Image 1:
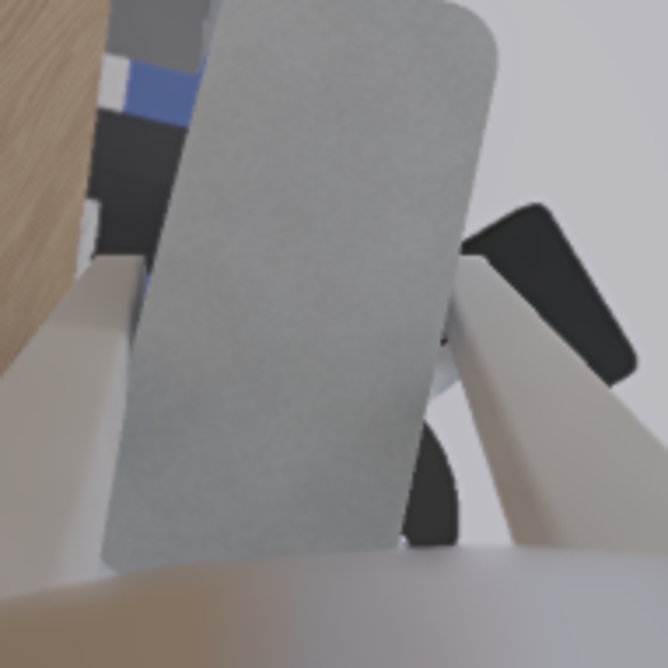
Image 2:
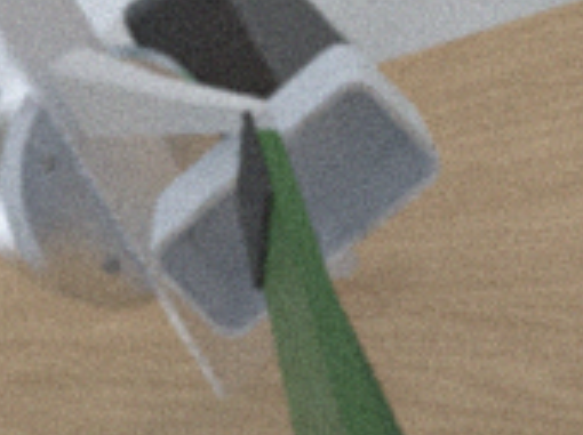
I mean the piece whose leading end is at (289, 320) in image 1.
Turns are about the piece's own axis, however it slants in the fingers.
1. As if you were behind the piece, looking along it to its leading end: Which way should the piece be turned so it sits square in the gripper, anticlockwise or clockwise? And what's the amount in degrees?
13° anticlockwise
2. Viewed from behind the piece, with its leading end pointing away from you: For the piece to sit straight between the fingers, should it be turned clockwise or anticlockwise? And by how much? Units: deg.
13° anticlockwise
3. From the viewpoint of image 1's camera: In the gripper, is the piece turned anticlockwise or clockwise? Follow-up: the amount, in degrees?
13° clockwise
